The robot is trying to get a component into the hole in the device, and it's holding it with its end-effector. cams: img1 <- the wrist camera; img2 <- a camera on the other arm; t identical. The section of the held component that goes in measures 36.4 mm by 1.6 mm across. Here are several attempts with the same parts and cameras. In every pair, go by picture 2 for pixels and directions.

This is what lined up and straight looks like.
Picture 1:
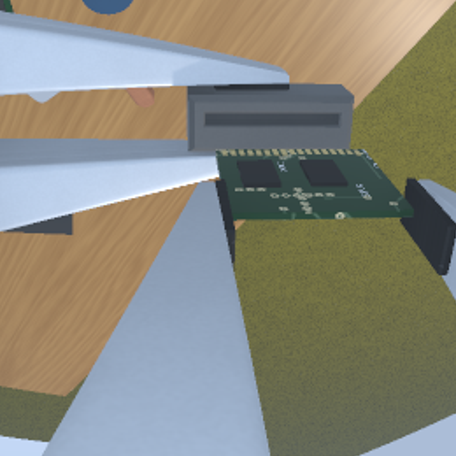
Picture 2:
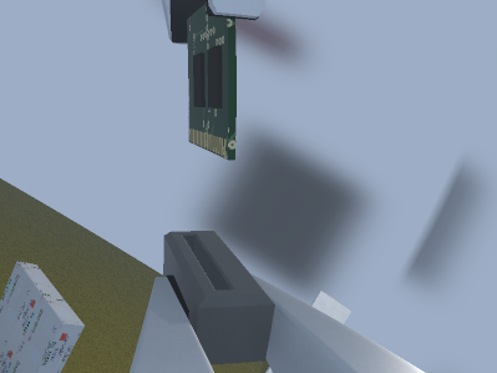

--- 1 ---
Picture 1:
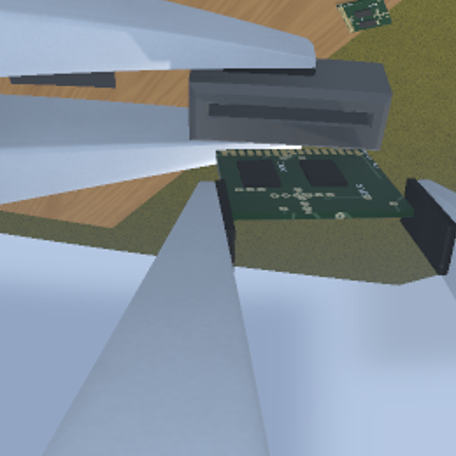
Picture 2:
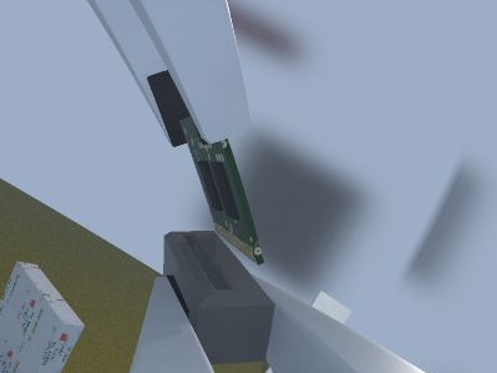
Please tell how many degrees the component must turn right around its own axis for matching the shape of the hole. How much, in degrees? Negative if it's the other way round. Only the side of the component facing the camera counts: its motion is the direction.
0

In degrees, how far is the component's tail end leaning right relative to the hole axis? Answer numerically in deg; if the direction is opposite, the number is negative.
-20
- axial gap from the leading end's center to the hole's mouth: 2 mm

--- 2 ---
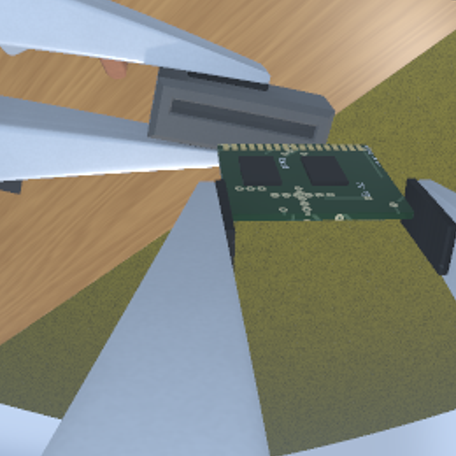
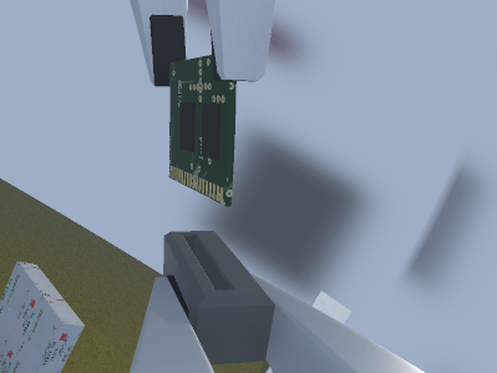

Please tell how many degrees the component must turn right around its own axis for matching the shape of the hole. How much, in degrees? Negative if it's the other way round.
-11

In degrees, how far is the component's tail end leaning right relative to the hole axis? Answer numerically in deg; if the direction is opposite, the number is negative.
1
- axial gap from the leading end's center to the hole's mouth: 15 mm

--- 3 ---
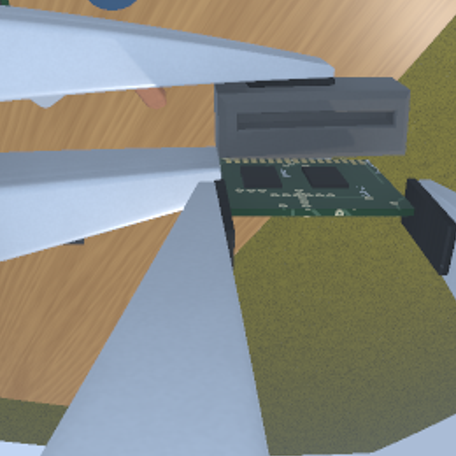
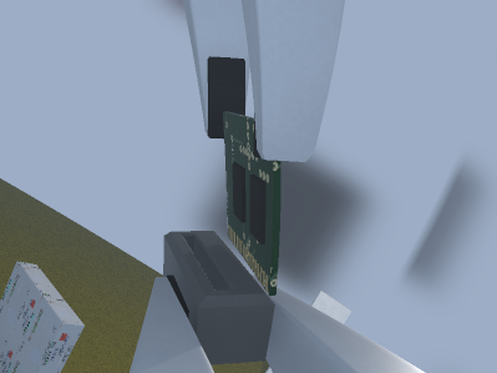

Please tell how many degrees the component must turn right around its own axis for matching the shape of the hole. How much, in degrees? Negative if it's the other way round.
2

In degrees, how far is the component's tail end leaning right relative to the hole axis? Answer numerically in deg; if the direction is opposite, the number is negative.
-4
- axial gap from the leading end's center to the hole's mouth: 1 mm

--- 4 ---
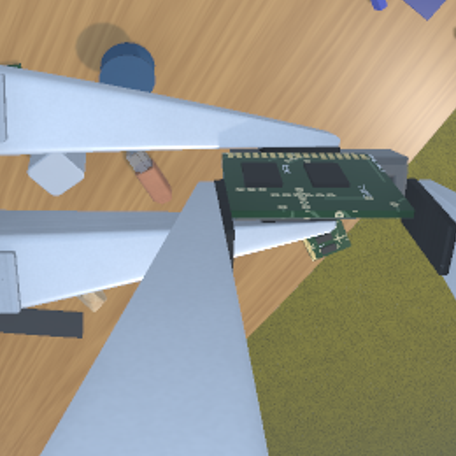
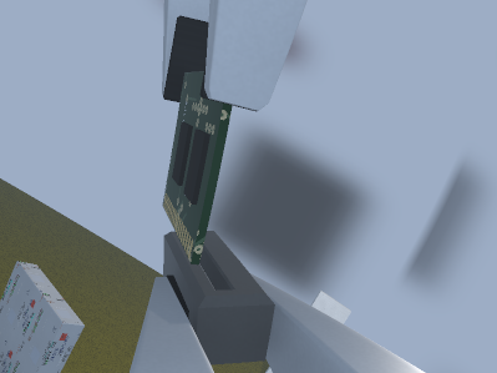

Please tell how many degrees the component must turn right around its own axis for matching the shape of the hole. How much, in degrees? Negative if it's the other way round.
0

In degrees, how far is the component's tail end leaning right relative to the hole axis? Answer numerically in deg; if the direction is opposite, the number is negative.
10
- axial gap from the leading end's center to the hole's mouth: 10 mm

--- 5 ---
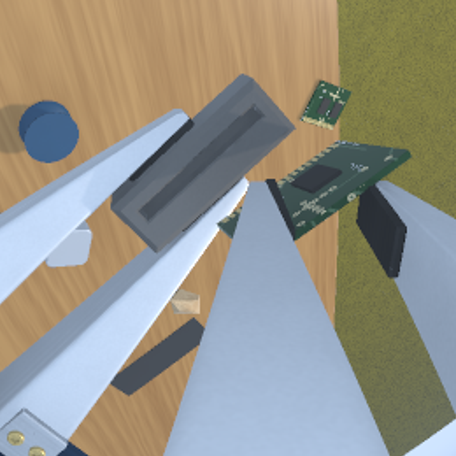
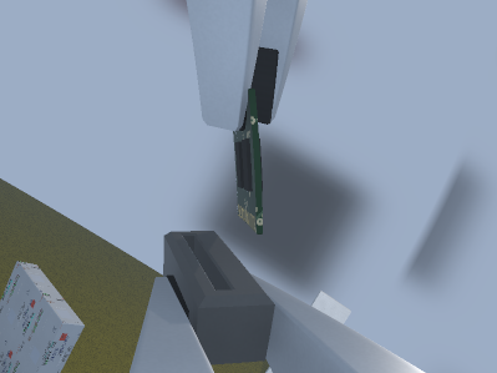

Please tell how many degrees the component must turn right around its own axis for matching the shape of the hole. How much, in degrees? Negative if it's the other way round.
11

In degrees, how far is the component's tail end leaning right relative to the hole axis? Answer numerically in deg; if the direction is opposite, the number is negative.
-6
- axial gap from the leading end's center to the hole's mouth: 5 mm
